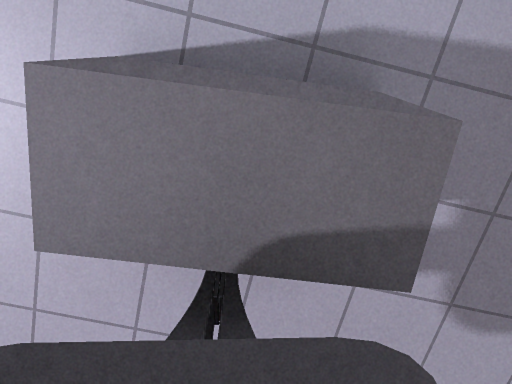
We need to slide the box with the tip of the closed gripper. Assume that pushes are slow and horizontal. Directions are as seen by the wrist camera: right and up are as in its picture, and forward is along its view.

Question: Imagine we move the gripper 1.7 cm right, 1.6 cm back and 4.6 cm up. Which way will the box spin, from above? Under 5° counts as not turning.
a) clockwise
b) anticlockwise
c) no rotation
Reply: b
